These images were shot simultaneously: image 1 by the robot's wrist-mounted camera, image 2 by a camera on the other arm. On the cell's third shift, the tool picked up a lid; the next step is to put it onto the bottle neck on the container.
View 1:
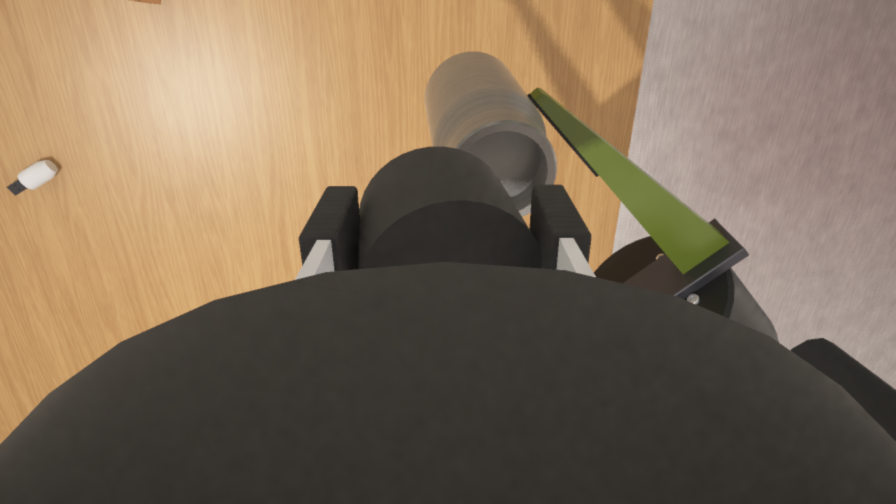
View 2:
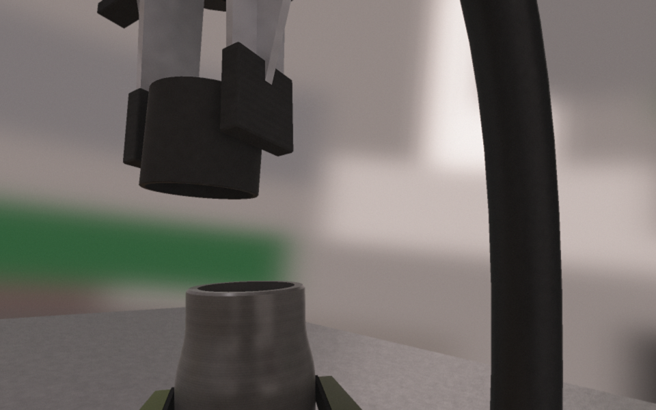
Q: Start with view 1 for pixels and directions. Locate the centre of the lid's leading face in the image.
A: (434, 218)

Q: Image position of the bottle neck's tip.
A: (502, 175)

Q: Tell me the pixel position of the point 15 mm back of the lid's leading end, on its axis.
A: (442, 247)

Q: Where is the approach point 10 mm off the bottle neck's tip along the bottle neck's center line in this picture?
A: (508, 189)

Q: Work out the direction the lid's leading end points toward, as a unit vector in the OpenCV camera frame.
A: [-0.14, -0.48, 0.86]

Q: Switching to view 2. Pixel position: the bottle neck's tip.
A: (247, 286)

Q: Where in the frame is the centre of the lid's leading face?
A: (201, 191)

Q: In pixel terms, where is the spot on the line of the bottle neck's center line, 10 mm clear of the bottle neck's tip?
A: (247, 251)

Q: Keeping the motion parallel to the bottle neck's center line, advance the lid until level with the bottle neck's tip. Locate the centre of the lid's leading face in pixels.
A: (200, 282)

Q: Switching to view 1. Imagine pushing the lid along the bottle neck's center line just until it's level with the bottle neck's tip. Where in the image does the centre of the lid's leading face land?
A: (427, 170)

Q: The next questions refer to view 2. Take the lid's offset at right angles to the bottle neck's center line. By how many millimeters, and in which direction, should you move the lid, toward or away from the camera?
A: 18 mm toward the camera

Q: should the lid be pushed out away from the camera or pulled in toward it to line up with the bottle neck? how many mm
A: pulled in toward the camera, 18 mm

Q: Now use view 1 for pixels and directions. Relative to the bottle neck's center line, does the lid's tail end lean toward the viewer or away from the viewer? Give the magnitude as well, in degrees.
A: Toward, 2°

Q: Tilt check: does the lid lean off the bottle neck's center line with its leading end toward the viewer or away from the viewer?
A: Away

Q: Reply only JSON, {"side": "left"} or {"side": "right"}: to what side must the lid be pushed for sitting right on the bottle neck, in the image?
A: {"side": "right"}

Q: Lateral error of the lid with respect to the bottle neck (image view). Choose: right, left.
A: Left
